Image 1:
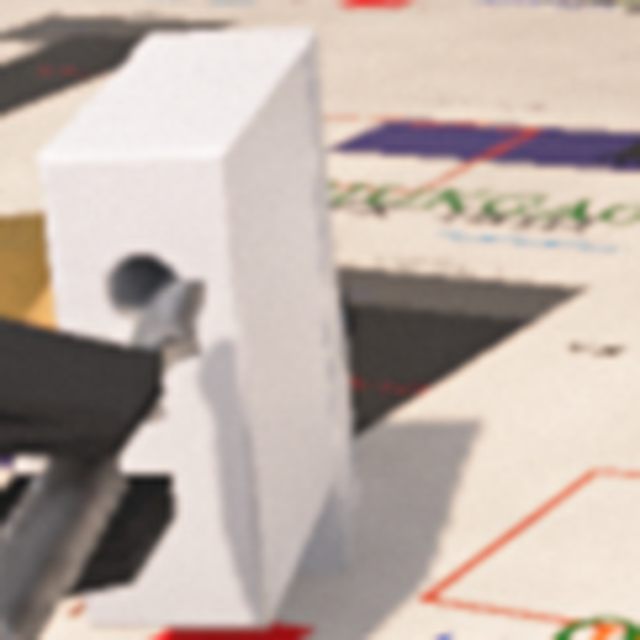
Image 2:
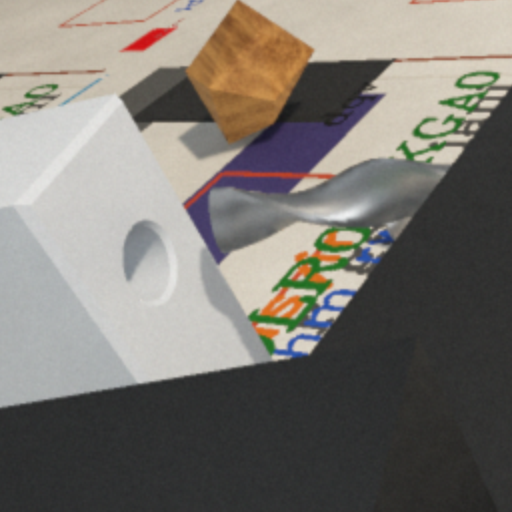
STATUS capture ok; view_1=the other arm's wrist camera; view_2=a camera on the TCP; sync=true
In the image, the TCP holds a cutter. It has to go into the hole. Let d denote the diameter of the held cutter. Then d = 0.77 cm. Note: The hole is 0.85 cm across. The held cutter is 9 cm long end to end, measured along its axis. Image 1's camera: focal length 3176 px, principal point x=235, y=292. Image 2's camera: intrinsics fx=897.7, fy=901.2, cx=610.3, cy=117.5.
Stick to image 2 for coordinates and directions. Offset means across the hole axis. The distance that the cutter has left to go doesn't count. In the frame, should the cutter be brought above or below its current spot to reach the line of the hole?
Below
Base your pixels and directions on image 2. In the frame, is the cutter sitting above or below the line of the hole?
Above
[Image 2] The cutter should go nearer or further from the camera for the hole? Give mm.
Nearer, 5.1 mm.
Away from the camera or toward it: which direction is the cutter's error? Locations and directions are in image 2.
Away from the camera.
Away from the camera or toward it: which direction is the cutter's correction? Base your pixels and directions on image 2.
Toward the camera.
